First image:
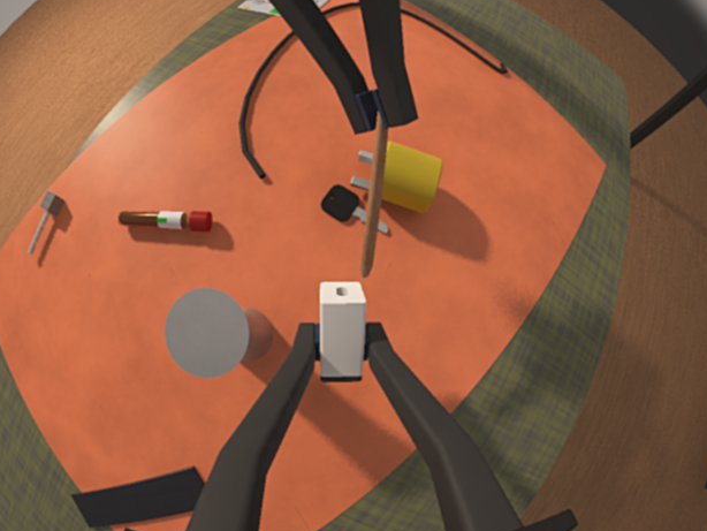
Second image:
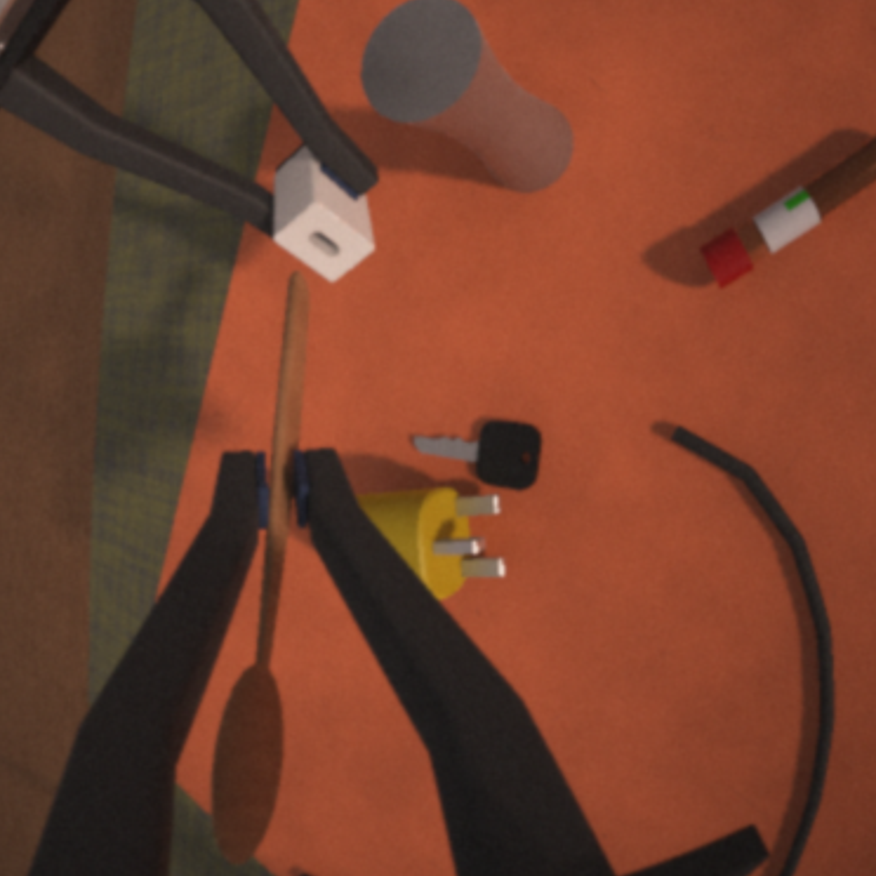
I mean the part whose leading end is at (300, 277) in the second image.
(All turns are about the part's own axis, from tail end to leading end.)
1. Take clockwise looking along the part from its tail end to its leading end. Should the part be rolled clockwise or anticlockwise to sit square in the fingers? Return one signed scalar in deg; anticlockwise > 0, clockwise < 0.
-25

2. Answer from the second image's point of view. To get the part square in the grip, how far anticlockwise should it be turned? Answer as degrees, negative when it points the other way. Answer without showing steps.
-25

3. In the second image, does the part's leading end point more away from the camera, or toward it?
Away

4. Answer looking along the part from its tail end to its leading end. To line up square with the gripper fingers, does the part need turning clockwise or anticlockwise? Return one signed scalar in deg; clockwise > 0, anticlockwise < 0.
25
